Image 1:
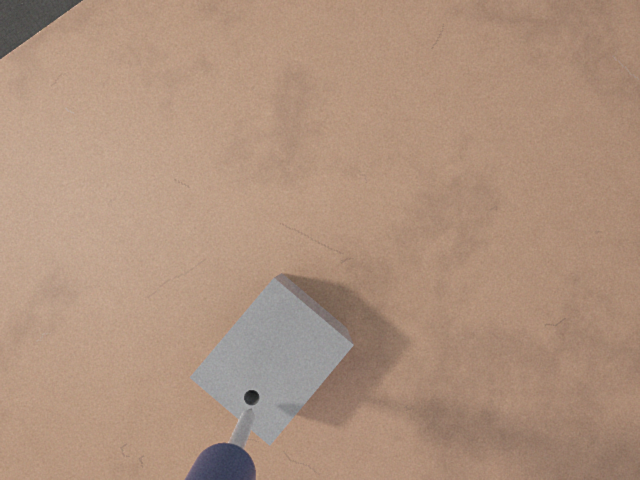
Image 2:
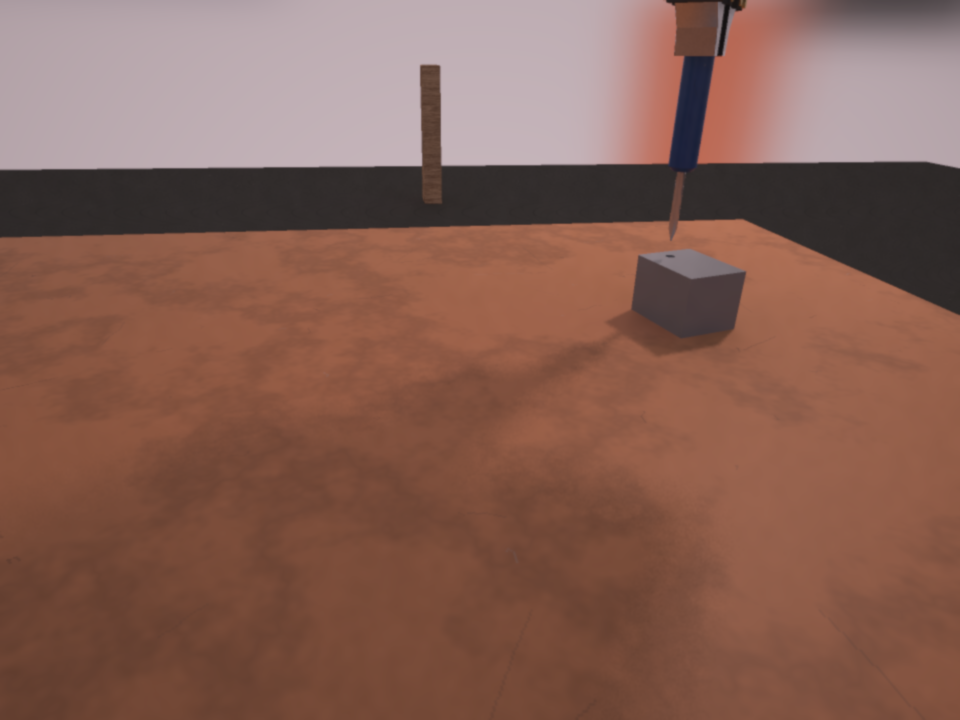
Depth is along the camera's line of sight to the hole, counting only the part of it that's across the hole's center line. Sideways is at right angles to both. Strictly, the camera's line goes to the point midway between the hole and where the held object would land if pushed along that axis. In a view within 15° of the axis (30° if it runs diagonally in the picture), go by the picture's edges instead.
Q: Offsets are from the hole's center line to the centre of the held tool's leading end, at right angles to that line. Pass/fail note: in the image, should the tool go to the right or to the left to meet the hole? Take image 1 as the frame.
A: To the left

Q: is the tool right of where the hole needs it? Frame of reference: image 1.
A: yes
